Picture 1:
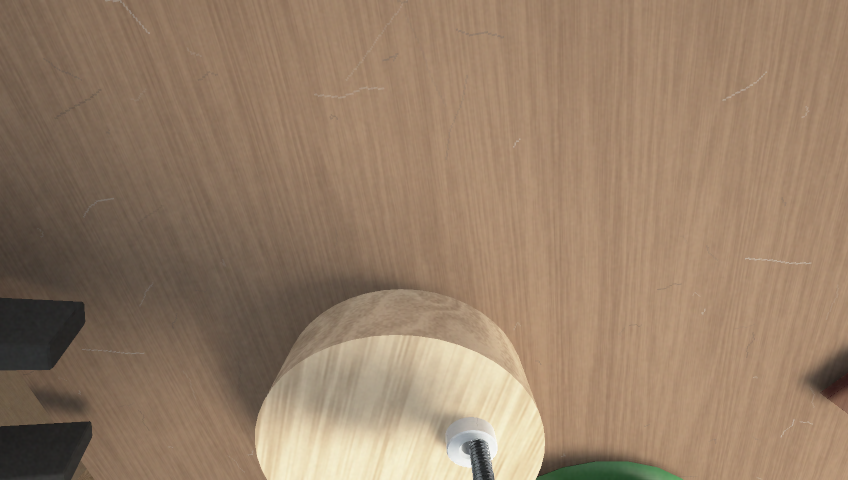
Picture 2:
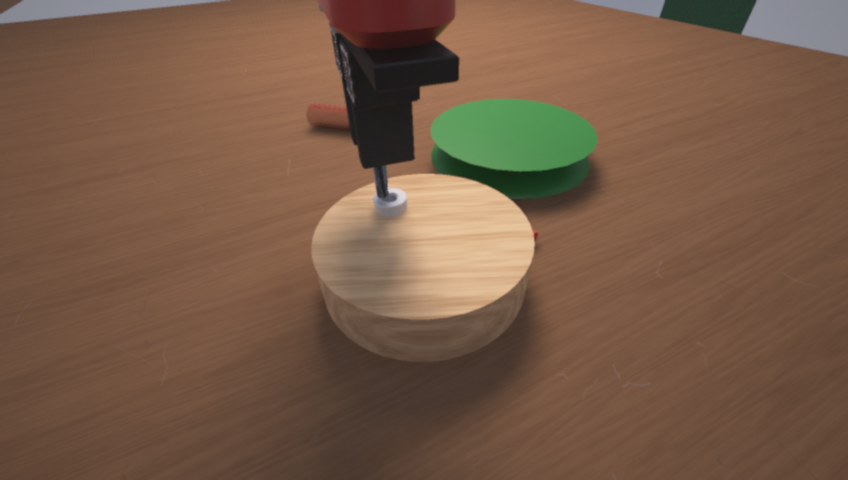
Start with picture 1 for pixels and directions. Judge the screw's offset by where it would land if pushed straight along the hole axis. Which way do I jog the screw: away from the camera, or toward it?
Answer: away
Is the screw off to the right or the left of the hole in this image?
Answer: The right
